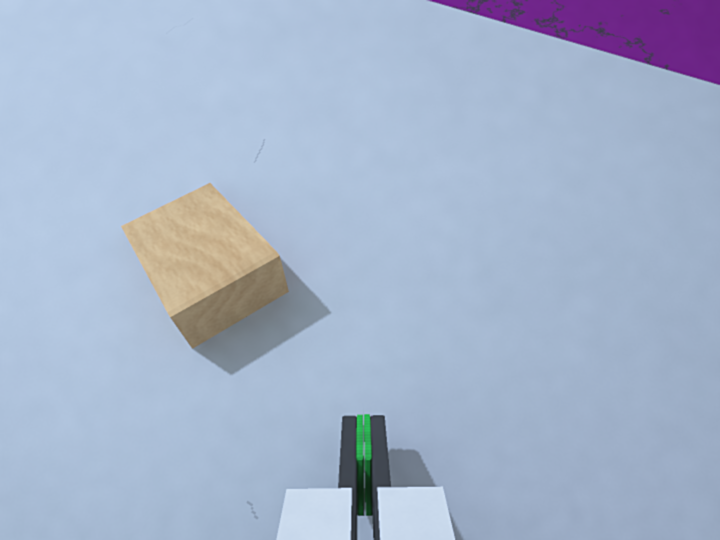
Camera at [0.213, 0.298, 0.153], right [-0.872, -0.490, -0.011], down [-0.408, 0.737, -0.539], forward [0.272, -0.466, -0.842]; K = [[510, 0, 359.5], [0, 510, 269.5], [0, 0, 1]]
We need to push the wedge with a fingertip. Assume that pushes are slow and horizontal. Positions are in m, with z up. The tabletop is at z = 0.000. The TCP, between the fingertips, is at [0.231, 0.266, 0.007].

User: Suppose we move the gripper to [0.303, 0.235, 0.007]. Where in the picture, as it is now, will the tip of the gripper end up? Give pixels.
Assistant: [225, 256]

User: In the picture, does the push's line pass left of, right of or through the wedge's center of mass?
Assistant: Right of it

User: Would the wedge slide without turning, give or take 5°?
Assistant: No
